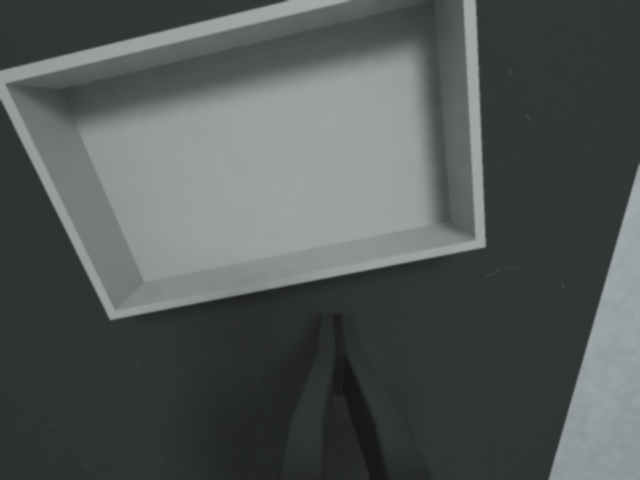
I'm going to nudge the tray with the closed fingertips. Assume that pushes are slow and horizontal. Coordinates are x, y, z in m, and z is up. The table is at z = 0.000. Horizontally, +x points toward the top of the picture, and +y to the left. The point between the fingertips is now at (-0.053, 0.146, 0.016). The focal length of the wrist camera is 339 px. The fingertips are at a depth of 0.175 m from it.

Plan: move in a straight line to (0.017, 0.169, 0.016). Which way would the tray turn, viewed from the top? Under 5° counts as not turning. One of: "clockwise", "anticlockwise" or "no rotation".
no rotation
